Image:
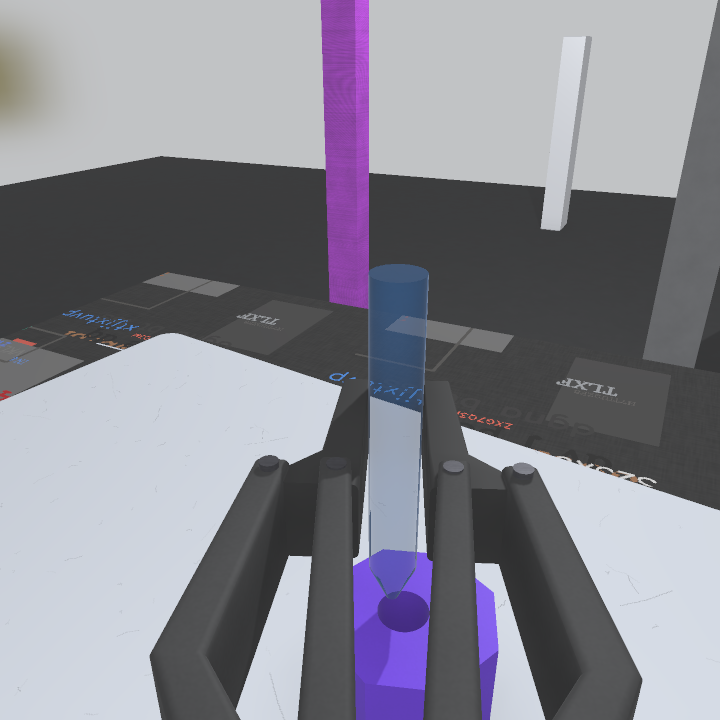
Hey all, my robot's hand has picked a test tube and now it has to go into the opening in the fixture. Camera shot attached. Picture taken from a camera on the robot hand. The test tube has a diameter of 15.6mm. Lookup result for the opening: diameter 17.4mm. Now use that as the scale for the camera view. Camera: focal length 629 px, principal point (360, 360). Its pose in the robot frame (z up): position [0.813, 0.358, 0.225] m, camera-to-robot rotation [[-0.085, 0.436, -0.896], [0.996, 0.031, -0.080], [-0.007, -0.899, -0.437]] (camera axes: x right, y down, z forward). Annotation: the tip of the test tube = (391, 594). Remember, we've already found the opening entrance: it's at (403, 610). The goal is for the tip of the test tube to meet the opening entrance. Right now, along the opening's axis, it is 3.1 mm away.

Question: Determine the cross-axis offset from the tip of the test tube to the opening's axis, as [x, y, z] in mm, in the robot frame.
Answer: [3.6, 4.0, 0.0]
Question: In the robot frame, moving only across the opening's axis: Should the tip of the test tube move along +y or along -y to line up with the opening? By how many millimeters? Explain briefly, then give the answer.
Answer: Move right ≈ 3.9 mm, along [-0.01, 1.00, 0.00]
Move farther from the camera ≈ -3.7 mm, along [-1.00, -0.01, 0.00]
y: 3.9 × 1.0 + -3.7 × -0.01 = 3.9 mm
So: 3.9 mm +y
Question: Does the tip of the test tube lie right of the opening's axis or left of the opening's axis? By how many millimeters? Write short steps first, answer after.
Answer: Tip at (391, 594), opening at (403, 610)
Gap along the axis ≈ 3.1 mm
Pushed straight in, it lands at (391, 601)
Its miss has a component of 11.7 px left
Scale that way ≈ 2.98 px/mm
Offset = 11.7 / 2.98 = 3.9 mm
So: 3.9 mm left
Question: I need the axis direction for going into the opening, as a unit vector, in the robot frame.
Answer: [0.00, 0.00, -1.00]
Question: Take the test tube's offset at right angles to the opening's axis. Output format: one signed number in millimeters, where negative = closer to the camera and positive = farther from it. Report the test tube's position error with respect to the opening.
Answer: 3.7
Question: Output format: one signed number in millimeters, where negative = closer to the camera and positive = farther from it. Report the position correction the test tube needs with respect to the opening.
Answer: -3.7
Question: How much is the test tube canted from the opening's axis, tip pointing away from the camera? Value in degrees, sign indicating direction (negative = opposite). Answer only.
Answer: 0
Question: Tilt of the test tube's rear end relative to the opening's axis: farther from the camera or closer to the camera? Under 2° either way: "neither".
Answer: neither
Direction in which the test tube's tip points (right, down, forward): [0.01, 0.90, 0.44]
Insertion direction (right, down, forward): [0.01, 0.90, 0.44]
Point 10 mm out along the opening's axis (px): (404, 588)
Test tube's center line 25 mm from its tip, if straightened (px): (393, 537)
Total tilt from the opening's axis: 0°
